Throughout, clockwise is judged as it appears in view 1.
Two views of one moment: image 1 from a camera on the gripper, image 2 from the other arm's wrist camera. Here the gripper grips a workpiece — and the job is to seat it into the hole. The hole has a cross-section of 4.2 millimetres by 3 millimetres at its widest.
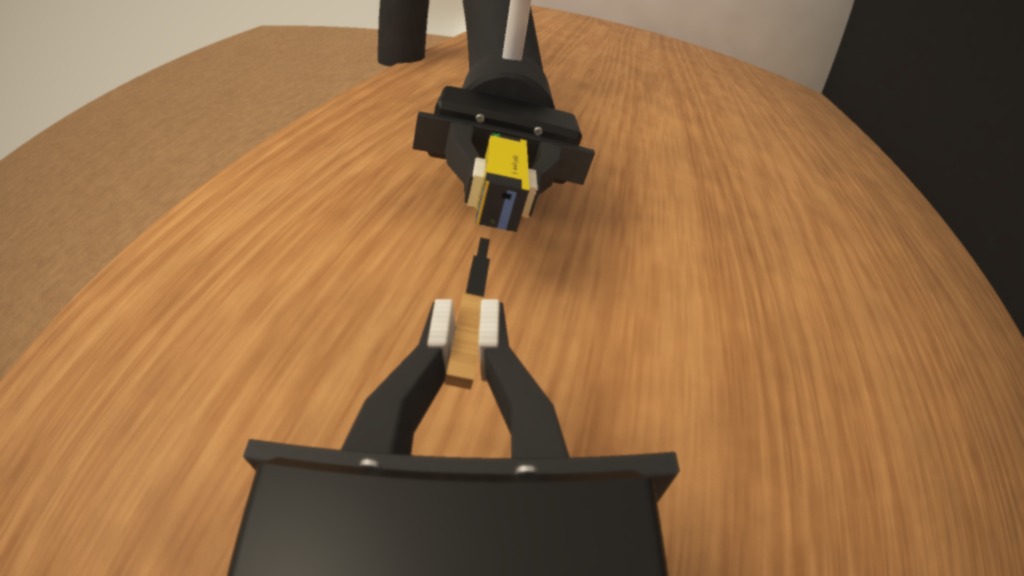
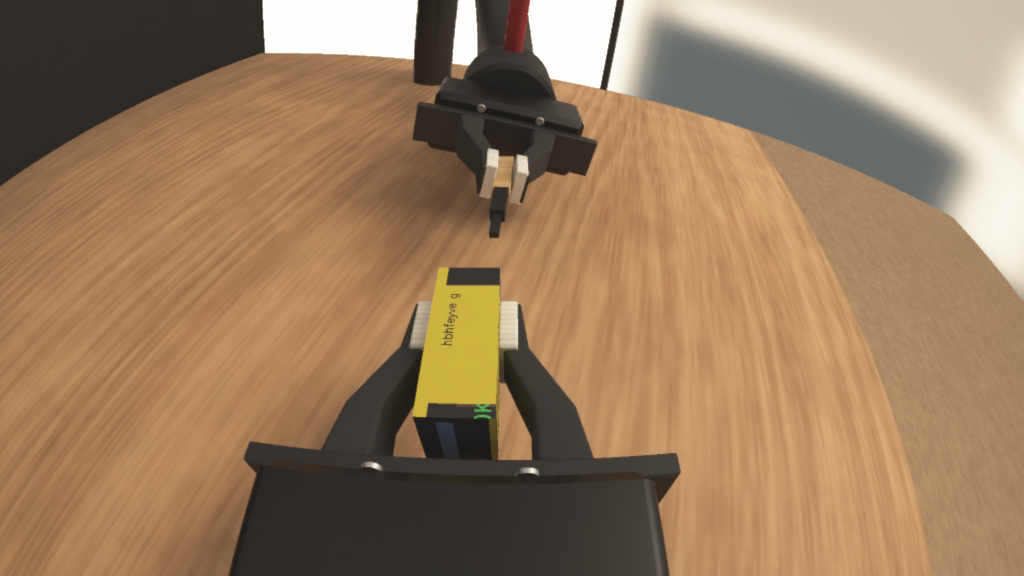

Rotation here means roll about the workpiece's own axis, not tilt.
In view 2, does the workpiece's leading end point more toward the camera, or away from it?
Toward
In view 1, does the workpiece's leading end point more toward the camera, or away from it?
Away
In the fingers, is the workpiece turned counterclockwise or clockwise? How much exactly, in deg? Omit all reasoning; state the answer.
Clockwise, 13.3°
